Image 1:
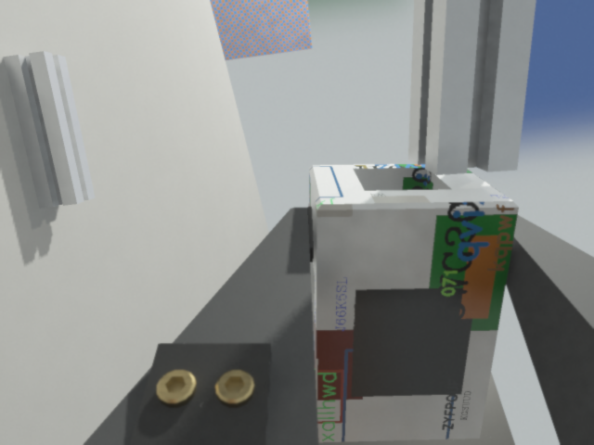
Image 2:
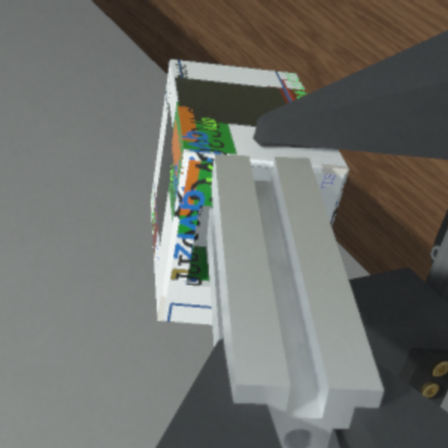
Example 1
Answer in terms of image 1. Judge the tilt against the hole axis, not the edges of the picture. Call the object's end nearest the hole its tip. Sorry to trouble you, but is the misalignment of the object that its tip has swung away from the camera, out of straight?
No

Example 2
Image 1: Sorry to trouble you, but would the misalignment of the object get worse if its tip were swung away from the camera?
No

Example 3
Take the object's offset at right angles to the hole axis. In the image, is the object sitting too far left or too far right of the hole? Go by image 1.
Right

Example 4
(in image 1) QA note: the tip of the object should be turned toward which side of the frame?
Left
